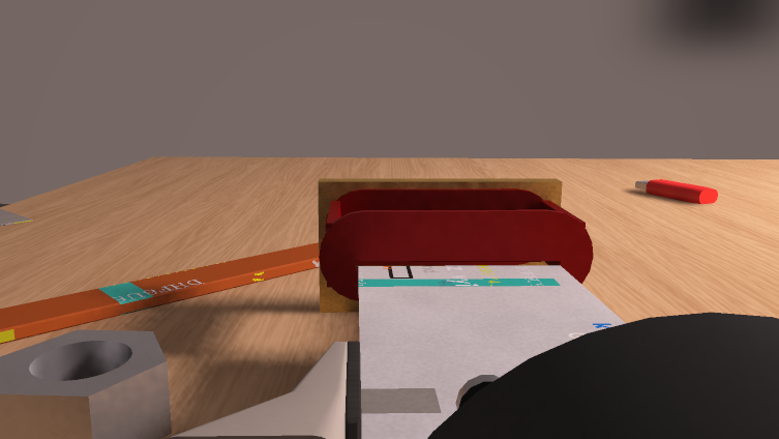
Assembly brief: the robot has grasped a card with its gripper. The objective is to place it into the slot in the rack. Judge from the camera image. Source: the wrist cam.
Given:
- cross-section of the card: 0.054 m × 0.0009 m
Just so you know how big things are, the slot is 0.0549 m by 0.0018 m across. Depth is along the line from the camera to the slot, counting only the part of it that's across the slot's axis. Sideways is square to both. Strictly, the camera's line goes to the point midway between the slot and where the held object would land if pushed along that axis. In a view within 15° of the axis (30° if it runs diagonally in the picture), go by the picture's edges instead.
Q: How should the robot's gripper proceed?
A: It's lined up and straight, so push it straight in.

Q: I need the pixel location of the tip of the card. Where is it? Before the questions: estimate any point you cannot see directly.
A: (459, 267)

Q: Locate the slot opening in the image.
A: (457, 265)

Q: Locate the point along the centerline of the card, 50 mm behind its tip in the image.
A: (501, 341)

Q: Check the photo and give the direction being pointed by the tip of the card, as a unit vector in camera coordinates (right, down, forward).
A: [-0.02, -0.20, 0.98]

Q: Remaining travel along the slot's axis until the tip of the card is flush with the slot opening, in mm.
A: 1.6 mm

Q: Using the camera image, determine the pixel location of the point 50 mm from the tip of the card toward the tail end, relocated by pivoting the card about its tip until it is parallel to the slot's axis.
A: (500, 342)

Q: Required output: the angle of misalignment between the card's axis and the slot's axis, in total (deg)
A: 0.4°
